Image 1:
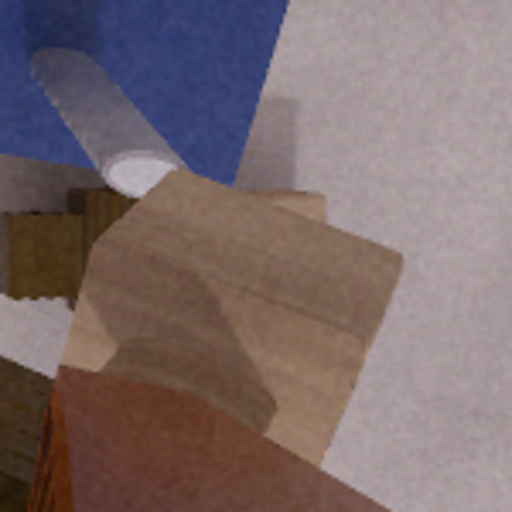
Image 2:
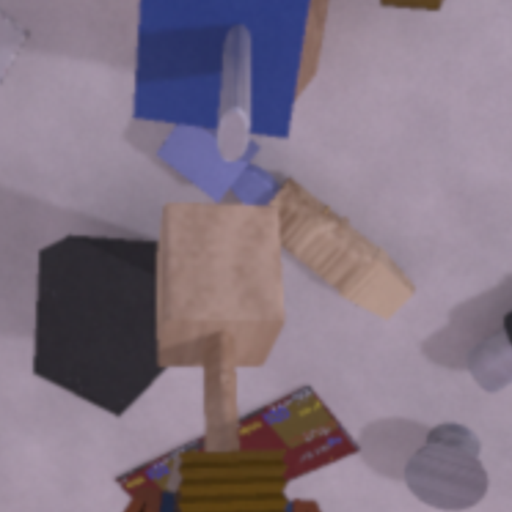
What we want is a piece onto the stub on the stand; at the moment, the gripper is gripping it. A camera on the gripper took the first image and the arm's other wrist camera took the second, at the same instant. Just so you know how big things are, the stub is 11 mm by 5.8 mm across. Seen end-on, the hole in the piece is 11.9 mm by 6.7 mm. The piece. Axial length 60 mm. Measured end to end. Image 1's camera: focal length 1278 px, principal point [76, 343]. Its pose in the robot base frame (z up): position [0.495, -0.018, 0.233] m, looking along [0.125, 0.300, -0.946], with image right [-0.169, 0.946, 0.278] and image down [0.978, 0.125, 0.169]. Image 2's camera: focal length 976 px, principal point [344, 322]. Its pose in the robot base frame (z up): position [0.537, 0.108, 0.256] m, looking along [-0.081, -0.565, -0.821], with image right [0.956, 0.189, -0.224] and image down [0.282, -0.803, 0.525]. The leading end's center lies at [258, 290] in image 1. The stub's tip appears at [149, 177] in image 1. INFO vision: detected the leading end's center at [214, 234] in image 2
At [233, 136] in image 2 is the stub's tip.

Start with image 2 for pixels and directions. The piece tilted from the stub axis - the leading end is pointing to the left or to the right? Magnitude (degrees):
5° left

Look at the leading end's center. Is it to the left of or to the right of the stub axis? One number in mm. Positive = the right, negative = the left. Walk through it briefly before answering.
Leading end at [214, 234], stub at [233, 136]
Gap along the axis ≈ 35.2 mm
Pushed straight on, it lands at [221, 137]
Its miss has a component of 12.2 px to the left
Scale that way ≈ 5.53 px/mm
Offset = 12.2 / 5.53 = 2.2 mm
So: -2.2

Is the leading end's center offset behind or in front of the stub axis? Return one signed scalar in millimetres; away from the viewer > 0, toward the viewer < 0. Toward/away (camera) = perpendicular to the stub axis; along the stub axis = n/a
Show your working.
Image 2: leading end at [214, 234], stub at [233, 136]
Image 1: leading end at [258, 290], stub at [149, 177]
Let g be the gap along the axis, d the offset away from image 2's camera, and s the offset to the right in image 2
s ≈ -2.2 mm
In image 2 it looks 15.0 mm out along the axis: 0.42 g + 0.91 d + 0.01 s = 15.0
In image 1 it looks 13.7 mm out along the axis: 0.43 g - 0.66 d + 0.61 s = 13.7
Solving: g = 35.3 mm, d = 0.2 mm
So: 0.2

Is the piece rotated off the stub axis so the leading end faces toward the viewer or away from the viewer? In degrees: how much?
35° toward
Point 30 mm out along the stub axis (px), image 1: [236, 288]
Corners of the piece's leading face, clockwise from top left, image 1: [170, 162], [410, 254], [344, 413], [124, 322]
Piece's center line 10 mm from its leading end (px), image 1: [226, 336]
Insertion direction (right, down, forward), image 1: [-0.22, -0.45, 0.86]
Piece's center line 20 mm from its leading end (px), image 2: [218, 358]
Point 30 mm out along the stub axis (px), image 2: [229, 217]
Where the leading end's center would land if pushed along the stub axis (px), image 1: [151, 158]
